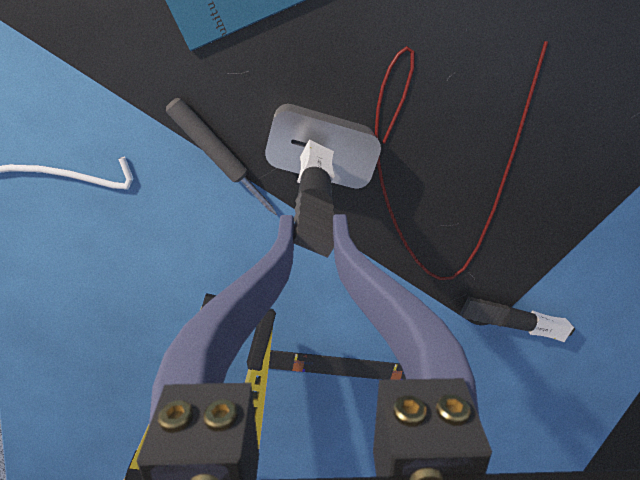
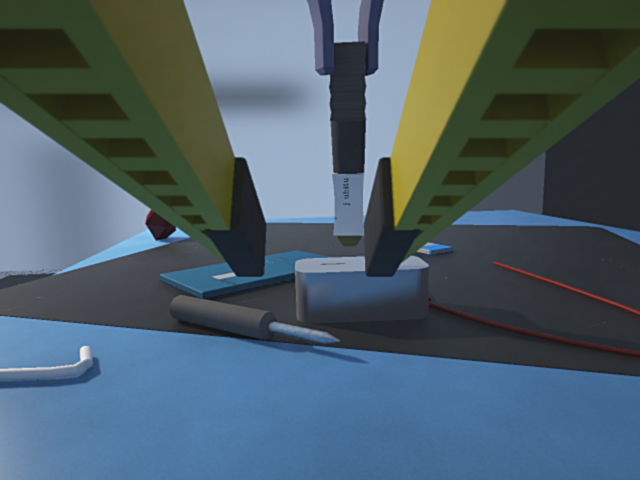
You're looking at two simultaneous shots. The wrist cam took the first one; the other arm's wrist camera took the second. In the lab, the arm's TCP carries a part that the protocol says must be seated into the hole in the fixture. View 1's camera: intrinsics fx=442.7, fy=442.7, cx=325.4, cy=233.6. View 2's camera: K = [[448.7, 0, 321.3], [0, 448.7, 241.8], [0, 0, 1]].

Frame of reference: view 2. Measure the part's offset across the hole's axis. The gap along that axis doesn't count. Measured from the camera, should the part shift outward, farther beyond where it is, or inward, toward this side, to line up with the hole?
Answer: Inward
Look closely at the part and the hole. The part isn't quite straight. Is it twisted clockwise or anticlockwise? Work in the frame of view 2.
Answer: clockwise
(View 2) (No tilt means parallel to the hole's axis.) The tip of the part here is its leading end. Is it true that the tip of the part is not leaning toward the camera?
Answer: Yes
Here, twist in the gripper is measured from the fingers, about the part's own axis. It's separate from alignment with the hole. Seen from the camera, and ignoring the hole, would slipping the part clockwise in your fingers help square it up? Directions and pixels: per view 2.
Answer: No
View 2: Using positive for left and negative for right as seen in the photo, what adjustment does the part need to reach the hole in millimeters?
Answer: +8 mm
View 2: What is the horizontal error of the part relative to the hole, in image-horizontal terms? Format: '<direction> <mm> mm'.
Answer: right 8 mm
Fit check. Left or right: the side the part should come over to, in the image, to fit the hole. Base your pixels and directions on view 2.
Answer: Left
